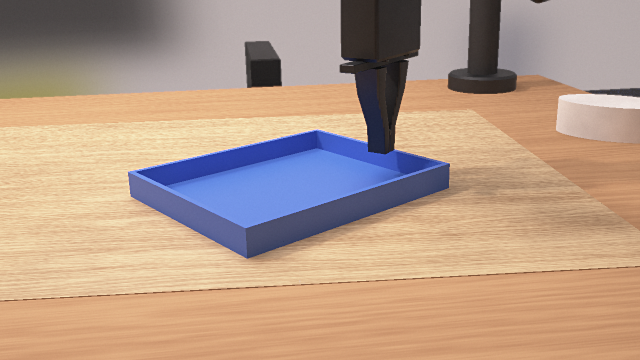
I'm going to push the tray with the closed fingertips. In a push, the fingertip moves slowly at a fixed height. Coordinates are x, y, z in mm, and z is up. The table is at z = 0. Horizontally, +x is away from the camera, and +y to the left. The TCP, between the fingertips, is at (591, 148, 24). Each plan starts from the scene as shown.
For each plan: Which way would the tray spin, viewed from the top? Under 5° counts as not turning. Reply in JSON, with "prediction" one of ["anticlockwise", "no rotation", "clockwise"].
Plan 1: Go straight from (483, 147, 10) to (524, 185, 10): {"prediction": "no rotation"}
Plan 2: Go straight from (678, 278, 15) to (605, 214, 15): {"prediction": "clockwise"}
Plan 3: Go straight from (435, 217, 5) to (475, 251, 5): {"prediction": "clockwise"}
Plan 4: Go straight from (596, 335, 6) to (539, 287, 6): {"prediction": "anticlockwise"}
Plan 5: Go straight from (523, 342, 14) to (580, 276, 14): {"prediction": "clockwise"}
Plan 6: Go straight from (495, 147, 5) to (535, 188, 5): {"prediction": "no rotation"}
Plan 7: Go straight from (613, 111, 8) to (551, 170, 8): {"prediction": "clockwise"}
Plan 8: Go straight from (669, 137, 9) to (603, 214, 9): {"prediction": "anticlockwise"}
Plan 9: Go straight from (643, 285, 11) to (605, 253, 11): {"prediction": "no rotation"}
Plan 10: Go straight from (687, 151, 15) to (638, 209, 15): {"prediction": "anticlockwise"}
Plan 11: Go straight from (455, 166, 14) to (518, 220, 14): {"prediction": "clockwise"}
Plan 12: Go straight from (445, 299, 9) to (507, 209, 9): {"prediction": "anticlockwise"}
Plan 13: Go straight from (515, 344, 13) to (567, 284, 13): {"prediction": "clockwise"}
